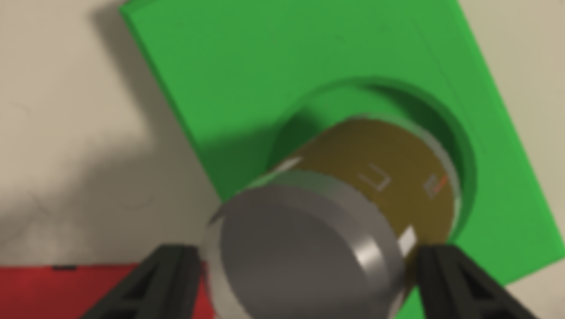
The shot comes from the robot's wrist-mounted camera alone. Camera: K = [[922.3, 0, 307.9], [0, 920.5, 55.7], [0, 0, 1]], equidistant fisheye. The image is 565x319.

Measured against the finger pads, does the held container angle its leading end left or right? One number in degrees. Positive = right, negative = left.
23
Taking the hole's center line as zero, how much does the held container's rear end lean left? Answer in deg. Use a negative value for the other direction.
22
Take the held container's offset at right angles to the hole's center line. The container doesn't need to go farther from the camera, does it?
Yes, it does.
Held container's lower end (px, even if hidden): [383, 188]
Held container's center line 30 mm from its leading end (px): [313, 259]
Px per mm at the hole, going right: 5.7
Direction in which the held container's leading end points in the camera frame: [0.39, -0.20, 0.90]
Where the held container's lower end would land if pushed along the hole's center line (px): [378, 166]
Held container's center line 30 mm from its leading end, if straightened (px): [400, 265]
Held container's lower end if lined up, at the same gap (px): [370, 207]
